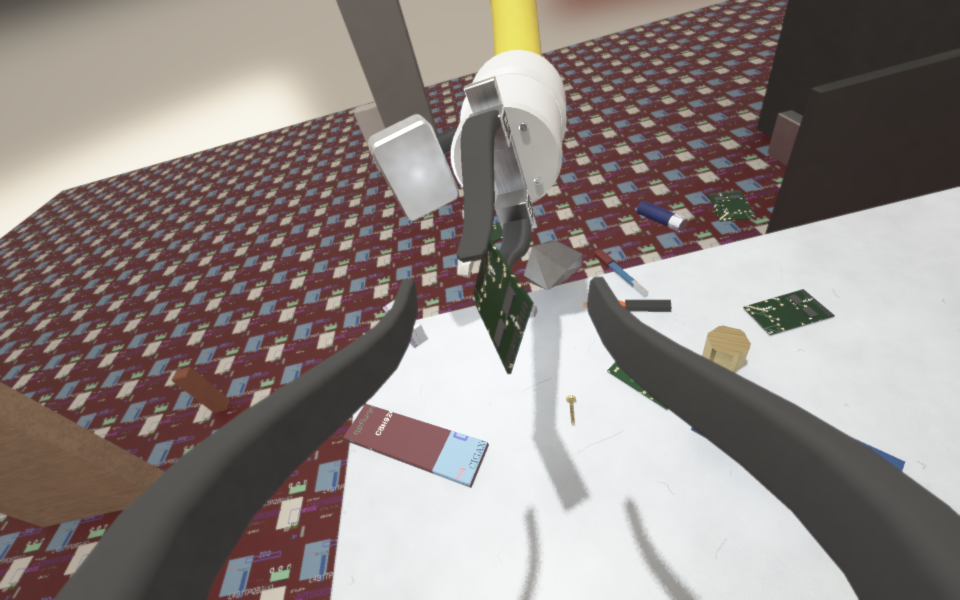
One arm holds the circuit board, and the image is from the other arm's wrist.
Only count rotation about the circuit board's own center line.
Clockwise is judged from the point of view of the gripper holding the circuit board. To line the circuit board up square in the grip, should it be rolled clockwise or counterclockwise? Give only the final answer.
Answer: Clockwise

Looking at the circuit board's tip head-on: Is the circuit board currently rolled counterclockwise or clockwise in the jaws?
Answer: Clockwise

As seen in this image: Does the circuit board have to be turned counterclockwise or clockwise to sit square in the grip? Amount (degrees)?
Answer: Counterclockwise, 32°
